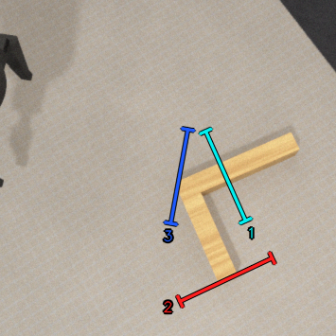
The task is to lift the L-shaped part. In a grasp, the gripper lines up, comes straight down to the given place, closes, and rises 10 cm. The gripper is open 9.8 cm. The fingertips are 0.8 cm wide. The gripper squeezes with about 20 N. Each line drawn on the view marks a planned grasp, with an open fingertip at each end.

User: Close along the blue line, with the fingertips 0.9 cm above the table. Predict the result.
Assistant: A finger catches its edge, and pushes it aside.
